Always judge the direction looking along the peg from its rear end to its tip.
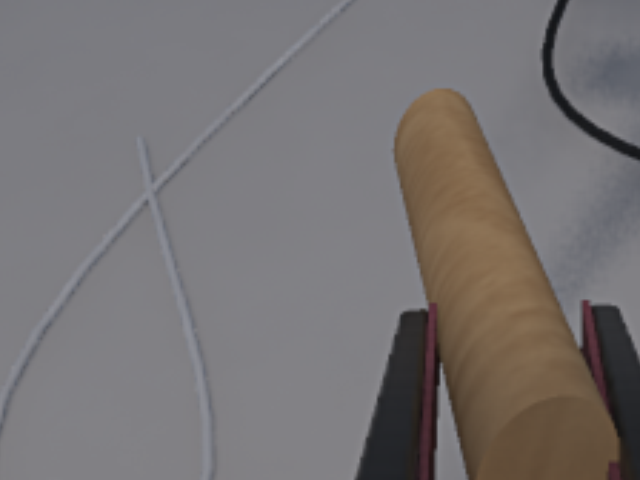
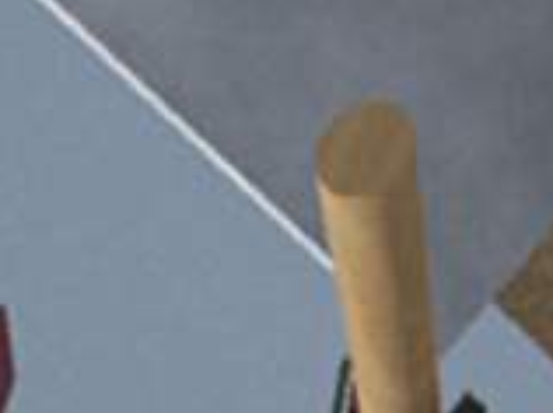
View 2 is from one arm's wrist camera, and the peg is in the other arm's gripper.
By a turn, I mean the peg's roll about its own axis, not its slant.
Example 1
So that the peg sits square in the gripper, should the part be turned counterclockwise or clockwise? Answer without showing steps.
counterclockwise
